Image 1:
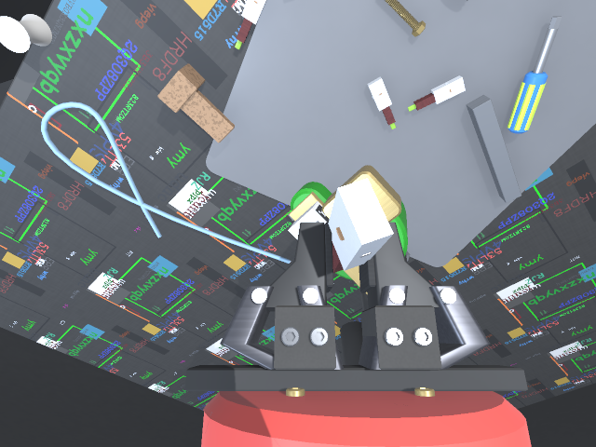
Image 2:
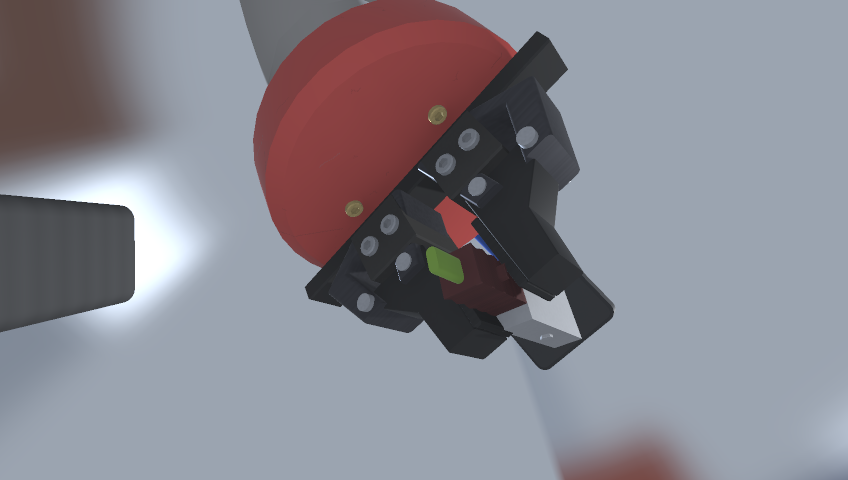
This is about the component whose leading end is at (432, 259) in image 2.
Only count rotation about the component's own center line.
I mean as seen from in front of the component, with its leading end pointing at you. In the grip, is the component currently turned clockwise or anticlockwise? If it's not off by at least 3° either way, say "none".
Clockwise
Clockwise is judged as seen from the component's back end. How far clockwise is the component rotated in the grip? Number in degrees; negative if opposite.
-20
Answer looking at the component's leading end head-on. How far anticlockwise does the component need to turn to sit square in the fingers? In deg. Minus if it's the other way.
20
